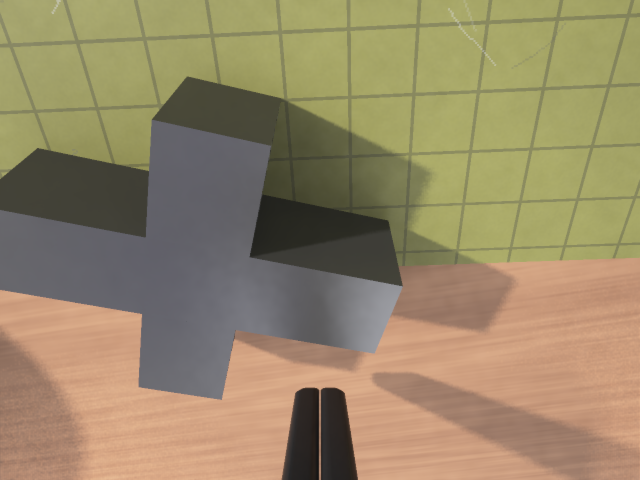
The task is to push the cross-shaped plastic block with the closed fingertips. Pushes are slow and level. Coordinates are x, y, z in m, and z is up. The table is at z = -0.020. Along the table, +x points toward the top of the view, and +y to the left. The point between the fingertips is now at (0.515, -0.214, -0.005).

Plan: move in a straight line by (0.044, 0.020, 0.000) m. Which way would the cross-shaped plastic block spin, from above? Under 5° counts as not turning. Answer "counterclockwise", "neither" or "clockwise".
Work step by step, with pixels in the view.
The push goes from (320, 393) to (228, 258).
In the view, it goes mostly up.
The center of mass is at (205, 250). Projected to the push's height, it's at (203, 257).
The push's line passes right of the center of mass.
Pushing up, right of the center of mass, turns it counterclockwise.
Answer: counterclockwise
